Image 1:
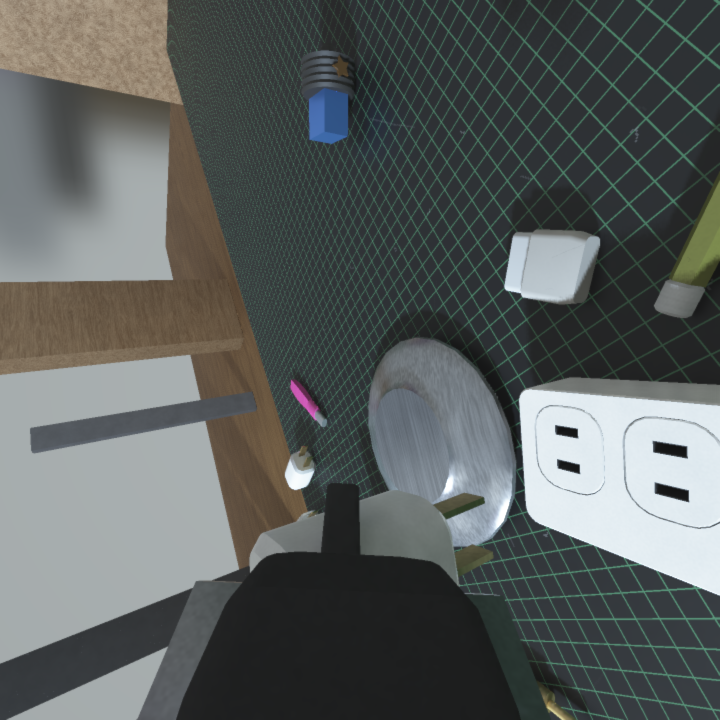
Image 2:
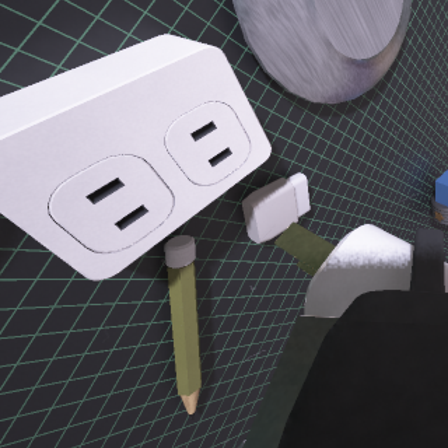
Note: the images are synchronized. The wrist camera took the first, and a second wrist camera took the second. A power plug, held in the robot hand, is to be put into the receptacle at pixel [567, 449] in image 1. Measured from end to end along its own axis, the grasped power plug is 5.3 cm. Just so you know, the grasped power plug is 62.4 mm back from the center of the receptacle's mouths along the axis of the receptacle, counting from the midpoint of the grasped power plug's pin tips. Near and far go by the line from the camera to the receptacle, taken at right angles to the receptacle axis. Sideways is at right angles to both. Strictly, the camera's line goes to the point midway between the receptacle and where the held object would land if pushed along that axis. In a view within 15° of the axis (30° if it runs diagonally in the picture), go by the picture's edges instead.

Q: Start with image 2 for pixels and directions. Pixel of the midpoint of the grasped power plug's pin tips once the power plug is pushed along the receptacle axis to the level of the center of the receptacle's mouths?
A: (171, 170)
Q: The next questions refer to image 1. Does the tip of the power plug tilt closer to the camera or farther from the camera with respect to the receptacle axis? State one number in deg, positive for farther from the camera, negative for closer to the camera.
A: 1
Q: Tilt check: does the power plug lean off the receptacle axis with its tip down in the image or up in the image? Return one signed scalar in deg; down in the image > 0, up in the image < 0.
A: 1
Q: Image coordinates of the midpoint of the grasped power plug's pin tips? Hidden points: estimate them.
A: (479, 523)
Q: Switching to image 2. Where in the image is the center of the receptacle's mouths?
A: (212, 144)
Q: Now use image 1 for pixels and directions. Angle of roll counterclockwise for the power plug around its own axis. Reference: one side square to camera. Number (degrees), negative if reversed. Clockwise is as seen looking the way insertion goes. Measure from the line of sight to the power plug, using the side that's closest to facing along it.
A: -28
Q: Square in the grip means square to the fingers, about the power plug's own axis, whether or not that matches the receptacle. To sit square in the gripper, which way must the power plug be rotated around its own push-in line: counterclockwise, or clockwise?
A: It must be rotated clockwise, by 27 degrees.
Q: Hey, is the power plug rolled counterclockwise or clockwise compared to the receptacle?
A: Counterclockwise
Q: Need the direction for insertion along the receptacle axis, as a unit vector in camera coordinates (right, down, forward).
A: [0.84, -0.12, 0.52]
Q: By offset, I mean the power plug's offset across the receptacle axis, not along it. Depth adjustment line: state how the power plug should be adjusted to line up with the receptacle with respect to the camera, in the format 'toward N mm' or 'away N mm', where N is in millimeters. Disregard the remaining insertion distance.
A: away 12.3 mm
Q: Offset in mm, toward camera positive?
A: 12.3 mm
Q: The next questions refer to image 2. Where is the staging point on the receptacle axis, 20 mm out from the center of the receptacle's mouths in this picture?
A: (245, 160)
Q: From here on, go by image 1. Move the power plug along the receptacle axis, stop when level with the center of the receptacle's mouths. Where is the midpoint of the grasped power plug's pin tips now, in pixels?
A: (612, 459)
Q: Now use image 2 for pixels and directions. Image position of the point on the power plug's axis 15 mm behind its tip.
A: (336, 270)
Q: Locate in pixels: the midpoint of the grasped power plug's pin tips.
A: (294, 244)
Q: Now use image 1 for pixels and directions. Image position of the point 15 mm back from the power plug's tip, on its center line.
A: (433, 544)
